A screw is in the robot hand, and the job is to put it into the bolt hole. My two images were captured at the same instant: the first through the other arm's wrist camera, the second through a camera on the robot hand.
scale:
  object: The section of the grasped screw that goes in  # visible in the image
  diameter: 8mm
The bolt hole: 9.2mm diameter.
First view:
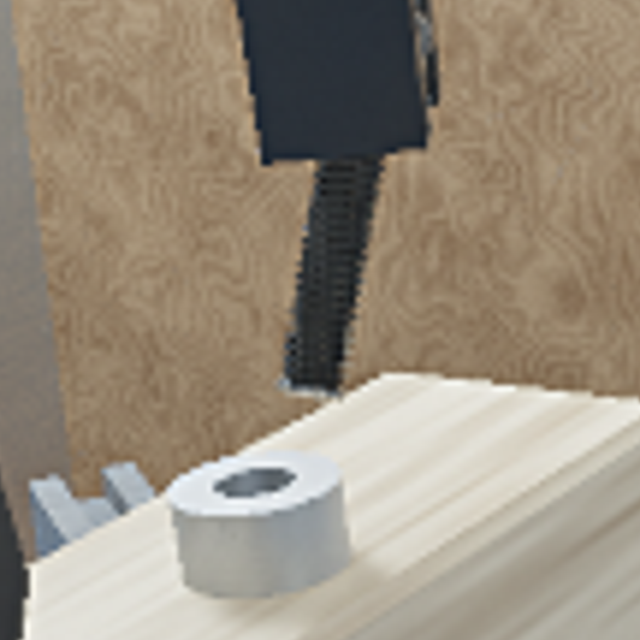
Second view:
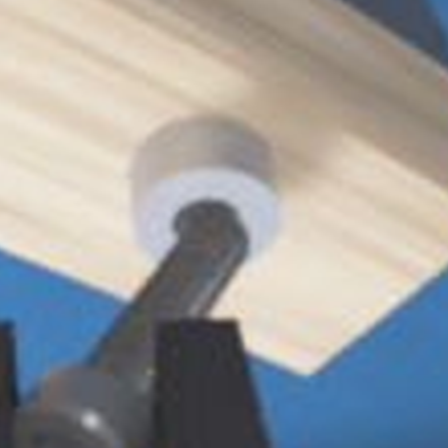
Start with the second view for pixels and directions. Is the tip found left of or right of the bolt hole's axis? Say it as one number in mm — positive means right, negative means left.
1.4
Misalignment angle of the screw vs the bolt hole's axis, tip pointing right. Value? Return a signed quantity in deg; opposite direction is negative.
22
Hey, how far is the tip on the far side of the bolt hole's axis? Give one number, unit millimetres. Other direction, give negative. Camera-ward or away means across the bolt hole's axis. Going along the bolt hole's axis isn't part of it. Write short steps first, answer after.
The second view: tip at [219, 238], bolt hole at [207, 224]
The first view: tip at [309, 395], bolt hole at [254, 482]
Let g be the gap along the axis, d the offset away from the second view's camera, and s the offset to the right in the second view
s ≈ 1.4 mm
In the second view it looks 1.8 mm out along the axis: 0.72 g + 0.7 d = 1.8
In the first view it looks 7.3 mm across the axis (right is positive): -1.0 d - 0.02 s = 7.3
Solving: g = 9.6 mm, d = -7.3 mm
Answer: -7.3
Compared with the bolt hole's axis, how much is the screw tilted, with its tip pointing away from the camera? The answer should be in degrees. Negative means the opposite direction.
20
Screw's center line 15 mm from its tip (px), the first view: [333, 260]
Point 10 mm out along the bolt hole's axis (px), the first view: [241, 397]
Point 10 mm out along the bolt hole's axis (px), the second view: [213, 282]
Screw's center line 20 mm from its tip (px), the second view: [157, 326]
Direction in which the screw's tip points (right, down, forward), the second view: [0.41, -0.57, 0.71]
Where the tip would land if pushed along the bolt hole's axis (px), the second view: [213, 181]
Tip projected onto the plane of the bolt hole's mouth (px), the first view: [320, 477]
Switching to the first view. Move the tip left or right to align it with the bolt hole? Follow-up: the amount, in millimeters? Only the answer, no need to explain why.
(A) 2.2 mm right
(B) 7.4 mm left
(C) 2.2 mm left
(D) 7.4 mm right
B
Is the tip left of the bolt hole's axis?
No
